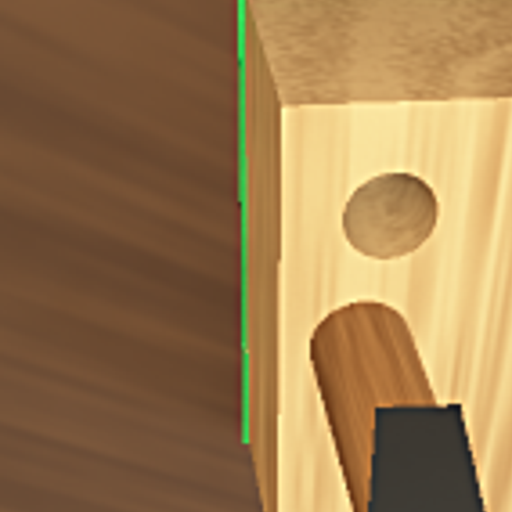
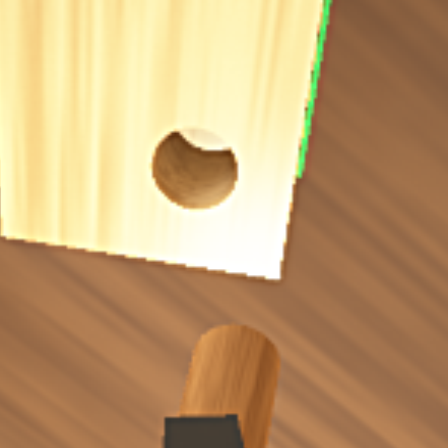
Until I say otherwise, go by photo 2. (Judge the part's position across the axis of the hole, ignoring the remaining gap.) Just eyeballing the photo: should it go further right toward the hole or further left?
It should go further left.
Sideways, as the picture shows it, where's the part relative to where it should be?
Too far right
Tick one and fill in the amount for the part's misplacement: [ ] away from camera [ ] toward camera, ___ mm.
Away from camera, 4 mm
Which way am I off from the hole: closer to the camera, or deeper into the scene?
Deeper into the scene.
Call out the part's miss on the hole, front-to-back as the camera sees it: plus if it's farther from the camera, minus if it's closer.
+4 mm
